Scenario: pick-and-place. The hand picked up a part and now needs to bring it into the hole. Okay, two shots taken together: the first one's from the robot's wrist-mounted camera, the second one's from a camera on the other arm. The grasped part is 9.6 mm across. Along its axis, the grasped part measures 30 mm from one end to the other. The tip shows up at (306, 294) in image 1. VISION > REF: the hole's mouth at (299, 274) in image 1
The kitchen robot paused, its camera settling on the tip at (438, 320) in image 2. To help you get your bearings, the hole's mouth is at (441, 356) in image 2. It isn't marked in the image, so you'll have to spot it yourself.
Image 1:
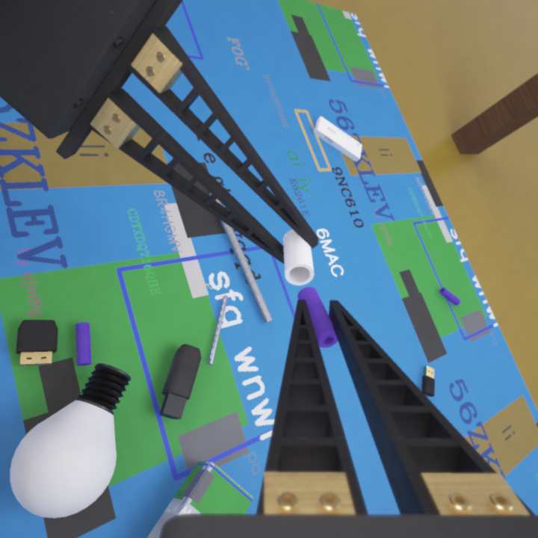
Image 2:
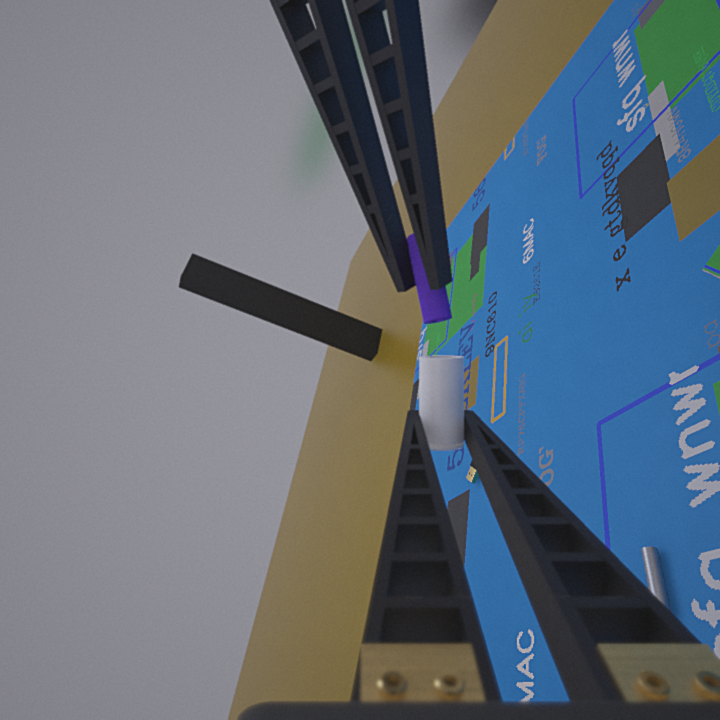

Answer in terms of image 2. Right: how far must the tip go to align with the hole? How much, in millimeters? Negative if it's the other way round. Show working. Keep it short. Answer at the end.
Tip at (438, 320), hole at (441, 356)
Gap along the axis ≈ 11.8 mm
Pushed straight in, it lands at (438, 356)
Its miss has a component of 3.5 px left
Scale that way ≈ 3.07 px/mm
Offset = 3.5 / 3.07 = 1.1 mm
=> 1.1
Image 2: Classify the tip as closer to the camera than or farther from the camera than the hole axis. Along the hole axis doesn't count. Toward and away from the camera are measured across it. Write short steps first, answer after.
Image 2: tip at (438, 320), hole at (441, 356)
Image 1: tip at (306, 294), hole at (299, 274)
Let g be the gap along the axis, d the offset away from image 2's camera, and s the offset to the right in image 2
s ≈ -1.1 mm
In image 2 it looks 12.0 mm out along the axis: 1.0 g + 0.07 d = 12.0
In image 1 it looks 9.6 mm out along the axis: 0.67 g + 0.64 d + 0.39 s = 9.6
Solving: g = 11.8 mm, d = 3.4 mm
=> farther
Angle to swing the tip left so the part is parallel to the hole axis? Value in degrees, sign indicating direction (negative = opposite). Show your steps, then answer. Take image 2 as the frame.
Tip at (438, 320)
10 mm back along its center line: (432, 291)
If it were straight, that would be at (437, 290)
The difference has a component of 5.9 px left
At about 3.05 px/mm, that's 5.9 / 3.05 = 1.9 mm
Its back end leans asin(1.9 / 10) = 11° that way, so its tip points right
=> 11
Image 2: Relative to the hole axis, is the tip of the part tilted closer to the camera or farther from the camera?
closer
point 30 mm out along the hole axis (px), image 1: (303, 319)
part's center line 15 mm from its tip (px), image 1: (317, 316)
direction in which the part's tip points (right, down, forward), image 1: [-0.25, -0.63, 0.74]
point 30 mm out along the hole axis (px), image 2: (441, 264)
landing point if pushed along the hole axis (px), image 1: (305, 277)
